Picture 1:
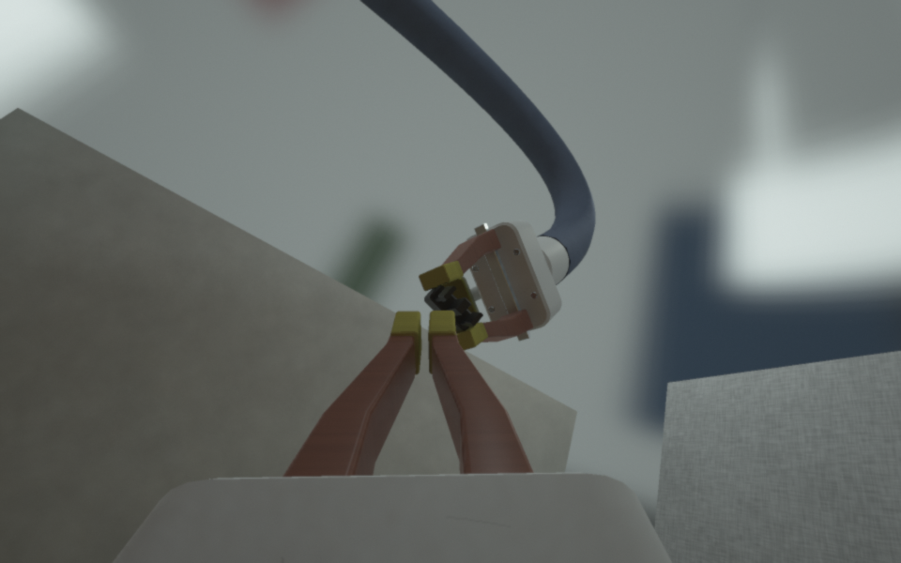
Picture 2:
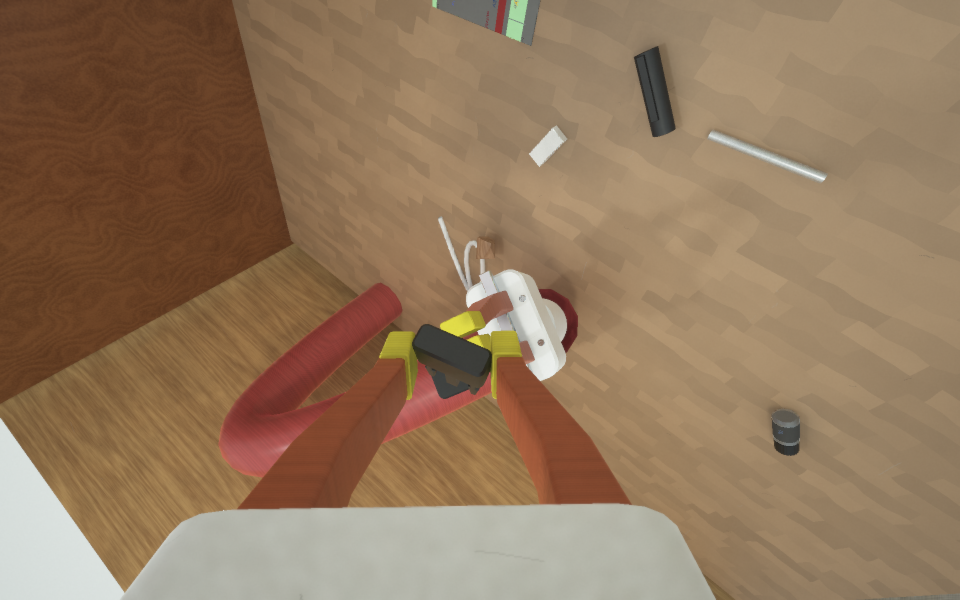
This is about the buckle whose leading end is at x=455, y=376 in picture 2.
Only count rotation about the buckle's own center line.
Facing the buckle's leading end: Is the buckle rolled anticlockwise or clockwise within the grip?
anticlockwise
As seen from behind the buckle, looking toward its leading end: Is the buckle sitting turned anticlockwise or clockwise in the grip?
clockwise
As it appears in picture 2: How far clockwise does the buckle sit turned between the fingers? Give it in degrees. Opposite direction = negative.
+25
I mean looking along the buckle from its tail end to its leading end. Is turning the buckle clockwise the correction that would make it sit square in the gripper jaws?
no
